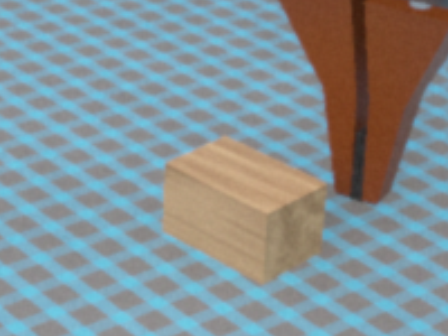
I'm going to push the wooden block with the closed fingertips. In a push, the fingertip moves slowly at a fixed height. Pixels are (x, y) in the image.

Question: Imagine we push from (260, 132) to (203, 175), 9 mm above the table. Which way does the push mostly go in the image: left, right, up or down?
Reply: left

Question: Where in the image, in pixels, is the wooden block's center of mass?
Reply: (243, 208)

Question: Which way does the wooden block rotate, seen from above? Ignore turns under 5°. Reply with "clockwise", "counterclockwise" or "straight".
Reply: counterclockwise
